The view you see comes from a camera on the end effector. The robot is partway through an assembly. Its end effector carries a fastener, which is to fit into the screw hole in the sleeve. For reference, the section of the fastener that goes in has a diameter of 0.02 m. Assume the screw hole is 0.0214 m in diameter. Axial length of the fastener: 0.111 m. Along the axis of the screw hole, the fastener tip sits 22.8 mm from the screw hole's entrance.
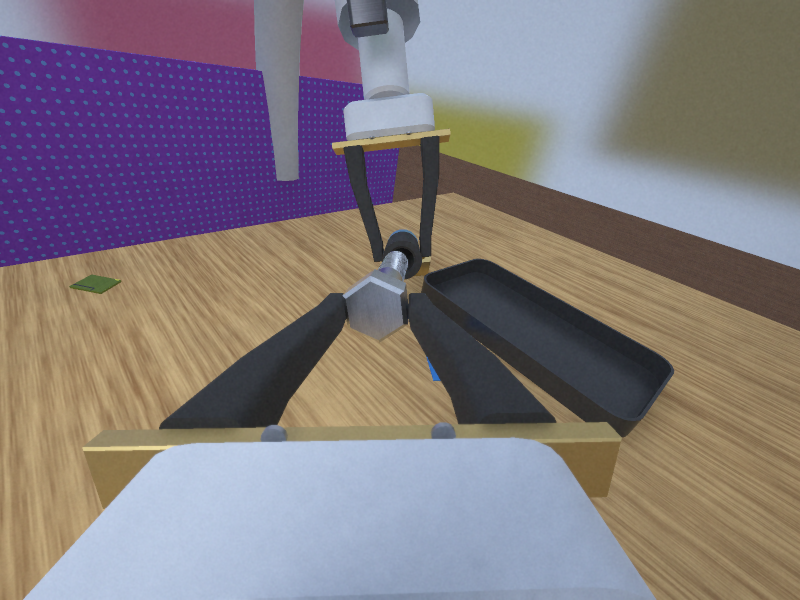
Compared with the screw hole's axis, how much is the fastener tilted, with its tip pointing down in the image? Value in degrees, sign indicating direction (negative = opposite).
-1

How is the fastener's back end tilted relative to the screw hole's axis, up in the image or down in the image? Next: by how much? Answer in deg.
1 degree down

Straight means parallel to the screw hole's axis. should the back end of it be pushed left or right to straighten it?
right

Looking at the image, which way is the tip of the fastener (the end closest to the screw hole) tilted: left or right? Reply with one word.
right

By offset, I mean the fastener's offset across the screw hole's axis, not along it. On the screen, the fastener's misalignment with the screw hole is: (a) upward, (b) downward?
(a) upward

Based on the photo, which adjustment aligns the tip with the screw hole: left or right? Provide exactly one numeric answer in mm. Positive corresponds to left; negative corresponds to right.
-4

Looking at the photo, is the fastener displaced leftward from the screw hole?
Yes
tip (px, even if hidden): [396, 262]
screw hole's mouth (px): [402, 260]
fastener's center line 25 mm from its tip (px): [392, 269]
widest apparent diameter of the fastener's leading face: 22 px
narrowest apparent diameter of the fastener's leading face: 22 px
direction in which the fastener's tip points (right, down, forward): [0.09, -0.33, 0.94]
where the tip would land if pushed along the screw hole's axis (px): [396, 257]
